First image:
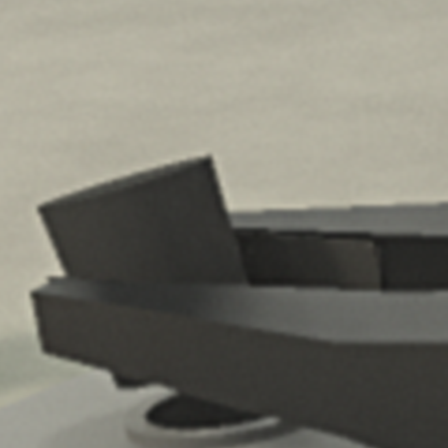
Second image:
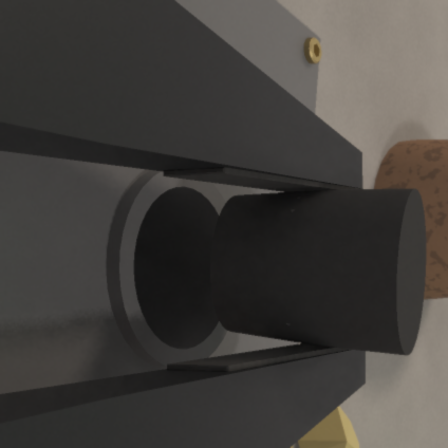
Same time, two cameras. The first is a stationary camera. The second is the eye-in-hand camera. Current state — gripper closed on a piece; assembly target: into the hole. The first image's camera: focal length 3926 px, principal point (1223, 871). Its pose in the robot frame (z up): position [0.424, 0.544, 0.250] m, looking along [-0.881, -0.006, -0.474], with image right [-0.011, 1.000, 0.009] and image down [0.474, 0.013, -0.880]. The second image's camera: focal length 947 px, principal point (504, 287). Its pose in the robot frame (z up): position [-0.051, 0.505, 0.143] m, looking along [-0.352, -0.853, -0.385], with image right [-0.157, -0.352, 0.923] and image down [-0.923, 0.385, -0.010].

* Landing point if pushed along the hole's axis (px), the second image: (206, 263)
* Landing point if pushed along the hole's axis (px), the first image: (197, 403)
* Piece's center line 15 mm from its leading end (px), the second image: (334, 268)
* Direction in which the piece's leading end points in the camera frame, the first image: [0.26, 0.92, 0.29]
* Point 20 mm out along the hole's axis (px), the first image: (201, 264)
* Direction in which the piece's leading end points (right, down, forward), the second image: [-1.00, -0.05, 0.07]

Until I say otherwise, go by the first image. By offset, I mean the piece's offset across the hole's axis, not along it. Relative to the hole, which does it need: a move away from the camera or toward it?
toward

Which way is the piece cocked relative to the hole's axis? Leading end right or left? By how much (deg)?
Right, 7°

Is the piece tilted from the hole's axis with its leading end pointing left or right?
Right
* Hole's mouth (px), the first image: (230, 402)

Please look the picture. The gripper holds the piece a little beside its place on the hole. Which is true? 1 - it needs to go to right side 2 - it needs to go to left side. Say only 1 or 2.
1

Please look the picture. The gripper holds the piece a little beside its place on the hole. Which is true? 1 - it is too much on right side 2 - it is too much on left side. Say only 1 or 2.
2

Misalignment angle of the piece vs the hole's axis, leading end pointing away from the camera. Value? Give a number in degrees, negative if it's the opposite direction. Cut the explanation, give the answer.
-9

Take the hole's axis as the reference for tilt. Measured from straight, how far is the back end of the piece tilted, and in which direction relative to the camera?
9°, away from the camera
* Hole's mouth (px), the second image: (186, 268)
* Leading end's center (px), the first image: (189, 367)
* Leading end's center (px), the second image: (236, 263)
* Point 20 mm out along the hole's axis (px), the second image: (309, 268)

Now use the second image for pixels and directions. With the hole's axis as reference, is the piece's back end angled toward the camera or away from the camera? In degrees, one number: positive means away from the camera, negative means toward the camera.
12

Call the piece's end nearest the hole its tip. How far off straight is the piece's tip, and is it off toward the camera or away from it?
12°, toward the camera
